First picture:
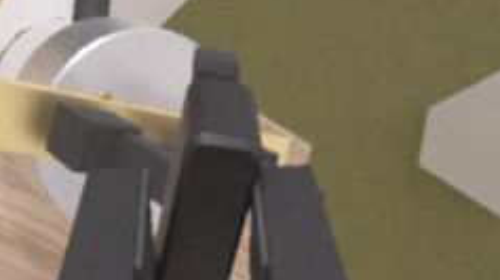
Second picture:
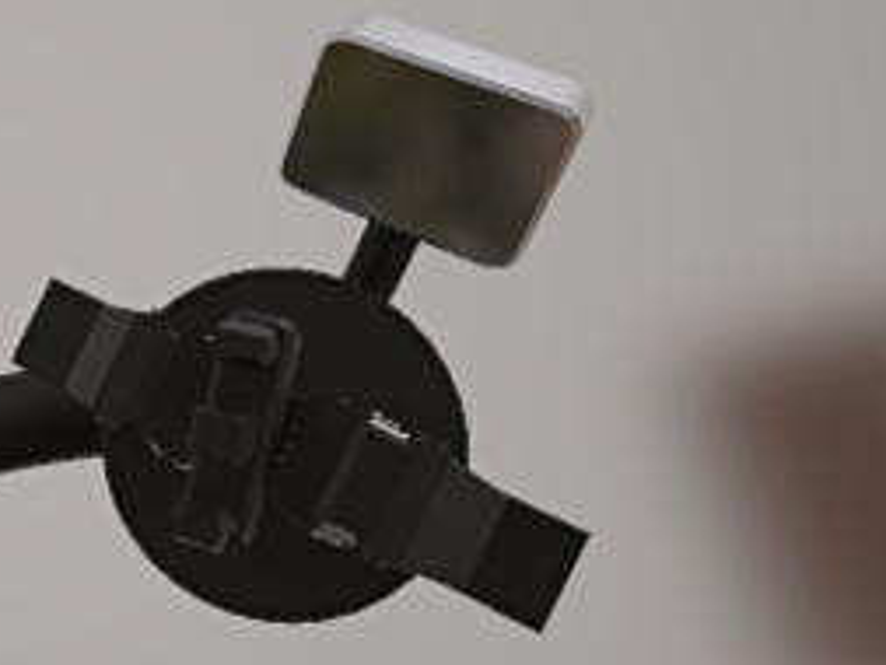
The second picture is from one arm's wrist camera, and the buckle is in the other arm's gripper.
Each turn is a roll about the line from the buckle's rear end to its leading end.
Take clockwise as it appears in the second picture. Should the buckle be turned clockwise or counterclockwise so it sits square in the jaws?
clockwise
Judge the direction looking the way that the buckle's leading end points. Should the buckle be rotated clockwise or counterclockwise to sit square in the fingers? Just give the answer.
counterclockwise
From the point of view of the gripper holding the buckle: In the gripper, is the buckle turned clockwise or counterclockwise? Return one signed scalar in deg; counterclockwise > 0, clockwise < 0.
-12
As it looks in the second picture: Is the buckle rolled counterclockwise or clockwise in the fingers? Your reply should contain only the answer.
counterclockwise
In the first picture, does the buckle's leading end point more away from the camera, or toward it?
away
